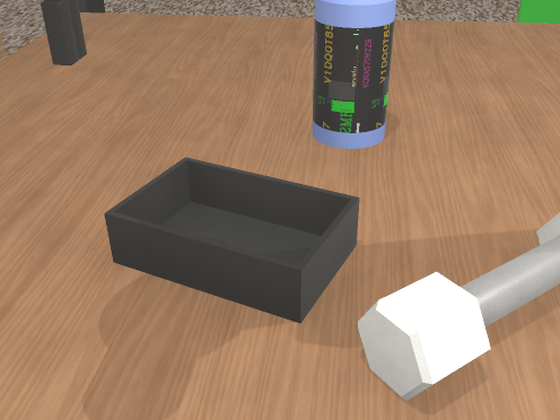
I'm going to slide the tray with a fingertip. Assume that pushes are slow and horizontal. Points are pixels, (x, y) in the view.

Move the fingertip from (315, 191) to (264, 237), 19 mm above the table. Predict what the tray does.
It slides, and turns clockwise by about 25° (seen from above).
